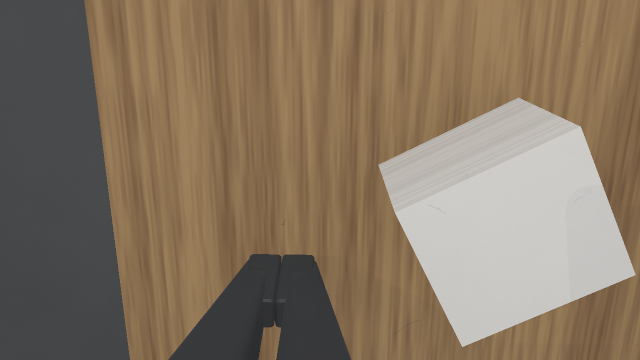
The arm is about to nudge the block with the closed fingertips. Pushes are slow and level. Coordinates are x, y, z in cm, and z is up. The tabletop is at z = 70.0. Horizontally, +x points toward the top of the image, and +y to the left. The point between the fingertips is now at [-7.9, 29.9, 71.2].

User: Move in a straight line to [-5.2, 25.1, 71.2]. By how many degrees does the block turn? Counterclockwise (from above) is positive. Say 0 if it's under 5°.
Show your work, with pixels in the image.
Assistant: The push goes from [282, 266] to [476, 167].
In the image, it goes mostly right.
The center of mass is at [492, 213]. Projected to the push's height, it's at [486, 205].
The push's line passes above the center of mass.
Pushing right, above the center of mass, turns it clockwise.
Answer: -41
